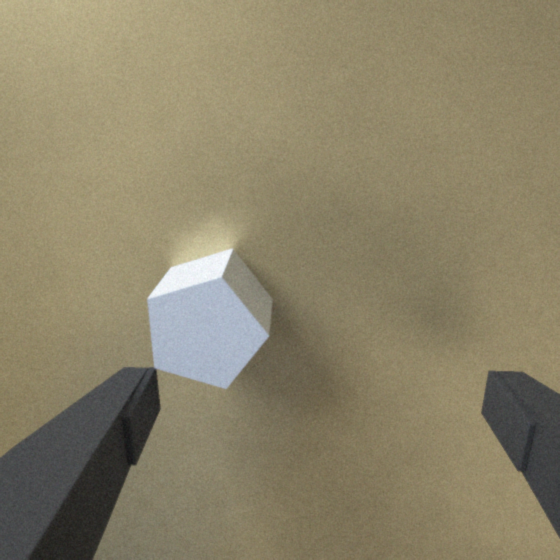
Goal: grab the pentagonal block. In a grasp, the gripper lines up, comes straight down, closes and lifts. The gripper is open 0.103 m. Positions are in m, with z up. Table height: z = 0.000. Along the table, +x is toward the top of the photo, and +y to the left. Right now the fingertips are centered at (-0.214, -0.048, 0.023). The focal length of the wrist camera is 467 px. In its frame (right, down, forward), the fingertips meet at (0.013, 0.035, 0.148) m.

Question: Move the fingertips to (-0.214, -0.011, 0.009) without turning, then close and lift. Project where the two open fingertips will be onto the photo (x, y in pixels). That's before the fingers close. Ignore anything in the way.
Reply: (65, 362) and (361, 365)

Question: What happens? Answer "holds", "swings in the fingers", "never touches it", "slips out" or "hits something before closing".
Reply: slips out
